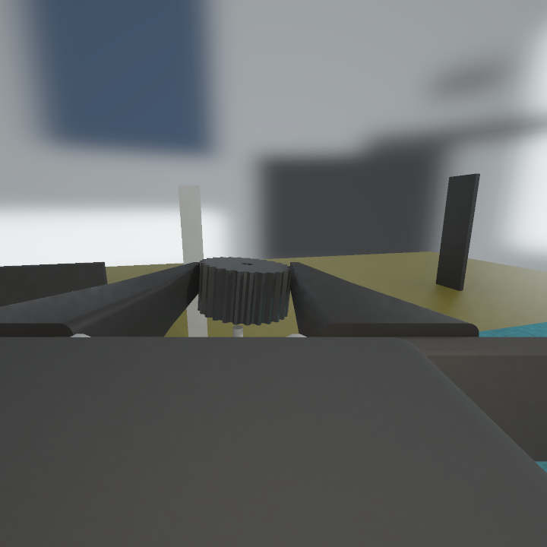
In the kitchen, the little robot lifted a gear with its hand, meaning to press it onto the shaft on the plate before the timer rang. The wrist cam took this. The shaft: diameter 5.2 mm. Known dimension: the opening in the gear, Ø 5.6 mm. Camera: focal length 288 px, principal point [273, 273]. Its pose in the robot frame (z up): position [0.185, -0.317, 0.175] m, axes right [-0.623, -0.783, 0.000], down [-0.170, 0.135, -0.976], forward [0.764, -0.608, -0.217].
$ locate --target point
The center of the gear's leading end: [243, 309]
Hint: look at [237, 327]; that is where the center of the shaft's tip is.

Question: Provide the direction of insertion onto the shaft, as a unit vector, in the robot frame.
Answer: [0.00, 0.00, -1.00]
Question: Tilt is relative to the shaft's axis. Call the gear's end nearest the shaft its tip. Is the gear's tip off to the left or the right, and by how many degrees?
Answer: The left, 6°
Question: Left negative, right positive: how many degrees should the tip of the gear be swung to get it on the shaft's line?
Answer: 6°
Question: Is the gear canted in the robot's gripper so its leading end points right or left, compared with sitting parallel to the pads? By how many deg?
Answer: 5° left
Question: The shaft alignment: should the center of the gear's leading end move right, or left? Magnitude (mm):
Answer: 3.1 mm left
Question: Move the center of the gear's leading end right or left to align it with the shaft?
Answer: Left
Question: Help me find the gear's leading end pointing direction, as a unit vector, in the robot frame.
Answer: [0.03, 0.10, -0.99]
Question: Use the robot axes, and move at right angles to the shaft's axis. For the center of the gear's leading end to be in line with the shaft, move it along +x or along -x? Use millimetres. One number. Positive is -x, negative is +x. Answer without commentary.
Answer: -1.7
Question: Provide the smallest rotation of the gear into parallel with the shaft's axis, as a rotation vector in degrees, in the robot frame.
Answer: [-6, 2, 0]
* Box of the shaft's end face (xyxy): [232, 325, 242, 329]
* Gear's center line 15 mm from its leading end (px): [245, 279]
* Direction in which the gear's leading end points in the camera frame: [-0.09, 0.98, 0.18]
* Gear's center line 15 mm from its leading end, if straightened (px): [242, 279]
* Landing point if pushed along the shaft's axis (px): [243, 327]
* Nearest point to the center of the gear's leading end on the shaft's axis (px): [237, 309]
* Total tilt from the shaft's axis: 6°
